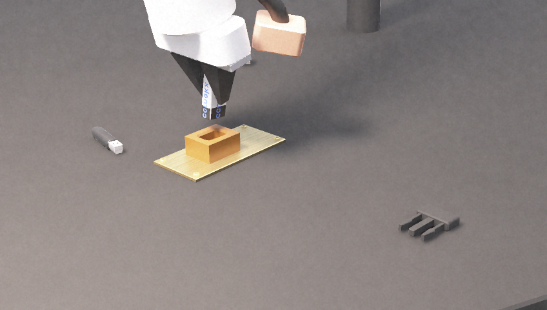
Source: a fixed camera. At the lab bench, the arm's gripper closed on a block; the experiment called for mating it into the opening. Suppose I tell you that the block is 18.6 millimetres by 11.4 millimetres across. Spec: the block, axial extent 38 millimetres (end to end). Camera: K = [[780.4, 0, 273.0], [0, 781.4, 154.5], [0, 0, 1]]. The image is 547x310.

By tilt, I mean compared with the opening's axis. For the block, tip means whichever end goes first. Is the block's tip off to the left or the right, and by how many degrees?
The left, 6°
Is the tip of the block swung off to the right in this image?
No.
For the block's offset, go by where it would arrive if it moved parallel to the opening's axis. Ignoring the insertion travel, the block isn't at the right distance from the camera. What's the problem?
It's too far from the camera.
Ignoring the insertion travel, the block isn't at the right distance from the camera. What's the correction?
Bring it closer to the camera.
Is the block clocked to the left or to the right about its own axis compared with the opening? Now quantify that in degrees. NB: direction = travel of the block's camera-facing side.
left, 3°
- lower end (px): [213, 116]
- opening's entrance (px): [212, 134]
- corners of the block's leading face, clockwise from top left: [200, 116], [217, 111], [225, 116], [209, 120]
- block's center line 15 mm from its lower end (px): [214, 99]
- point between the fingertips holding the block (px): [216, 99]
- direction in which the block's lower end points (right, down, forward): [-0.10, 0.90, 0.43]
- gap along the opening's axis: 11.7 mm
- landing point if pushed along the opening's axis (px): [213, 128]
